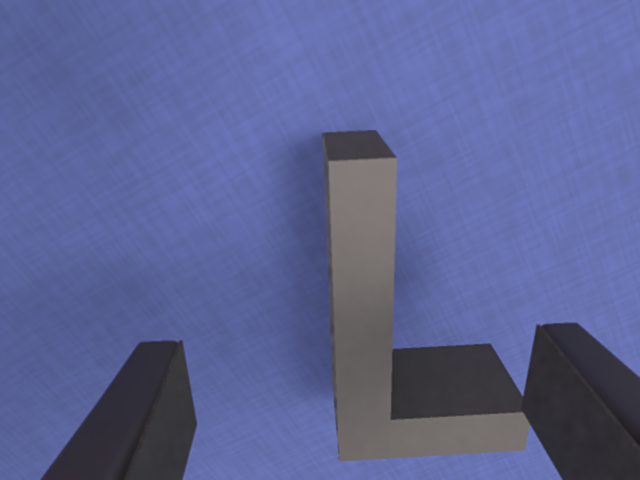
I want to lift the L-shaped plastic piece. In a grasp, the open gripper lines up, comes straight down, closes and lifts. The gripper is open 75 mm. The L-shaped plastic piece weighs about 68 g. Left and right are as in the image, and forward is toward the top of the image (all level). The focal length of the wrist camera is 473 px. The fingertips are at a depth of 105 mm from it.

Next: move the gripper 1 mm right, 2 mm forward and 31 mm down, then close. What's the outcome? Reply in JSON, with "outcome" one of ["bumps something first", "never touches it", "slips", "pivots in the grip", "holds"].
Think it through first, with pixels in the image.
Open fingertips: (217, 300) and (484, 289)
Their height above the table: 27 mm
Way in: clear.
The fingers overlap it by 7 mm from their tips.
Width at the pads: 15 mm
Once gripped, the pads press on it head-on.
Weight: about 68 g
Center of mass: (385, 331), 22 mm horizontally from the middle of where it's gripped
The pads can hold that.
Answer: {"outcome": "holds"}
